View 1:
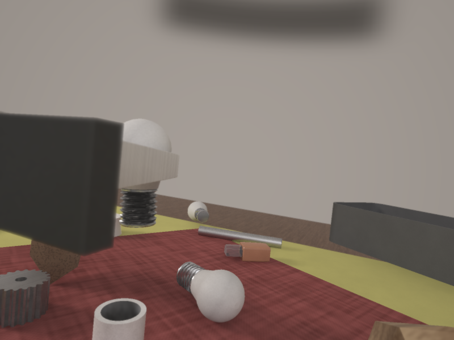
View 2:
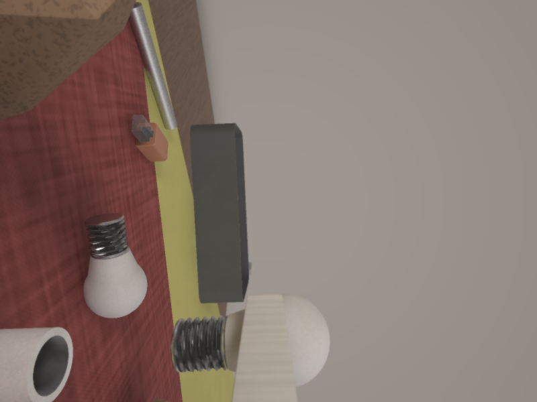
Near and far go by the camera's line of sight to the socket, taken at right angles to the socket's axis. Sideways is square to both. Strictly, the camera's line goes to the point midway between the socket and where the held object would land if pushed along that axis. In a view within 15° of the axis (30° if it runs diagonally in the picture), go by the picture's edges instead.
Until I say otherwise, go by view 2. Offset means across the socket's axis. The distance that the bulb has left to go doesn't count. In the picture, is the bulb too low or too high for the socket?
It's too high in the picture.

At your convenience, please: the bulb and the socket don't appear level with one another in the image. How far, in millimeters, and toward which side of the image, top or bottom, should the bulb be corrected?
Toward the bottom, 4.8 mm

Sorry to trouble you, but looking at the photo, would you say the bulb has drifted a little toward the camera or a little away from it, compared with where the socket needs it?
away

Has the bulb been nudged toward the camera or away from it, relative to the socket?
Away from it

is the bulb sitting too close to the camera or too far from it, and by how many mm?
too far from the camera, 3.1 mm

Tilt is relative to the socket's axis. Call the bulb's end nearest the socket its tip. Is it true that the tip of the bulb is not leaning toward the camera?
Yes

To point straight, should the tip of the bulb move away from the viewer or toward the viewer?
toward
